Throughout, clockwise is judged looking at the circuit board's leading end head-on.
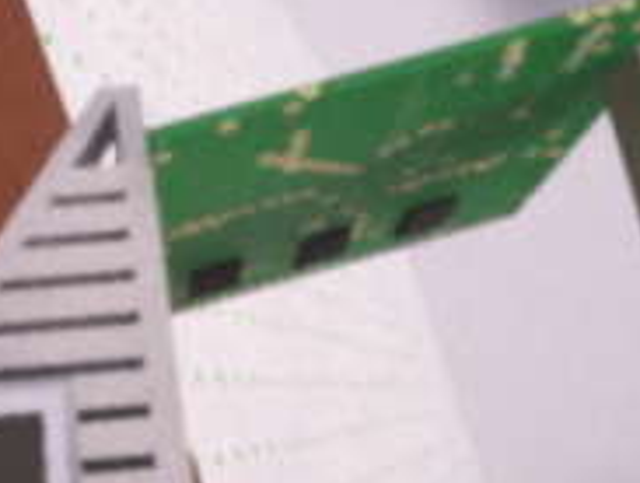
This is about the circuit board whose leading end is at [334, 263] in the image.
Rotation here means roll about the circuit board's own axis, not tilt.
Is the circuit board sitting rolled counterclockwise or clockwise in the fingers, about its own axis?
clockwise
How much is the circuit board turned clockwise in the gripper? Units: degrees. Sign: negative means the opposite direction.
+10.5
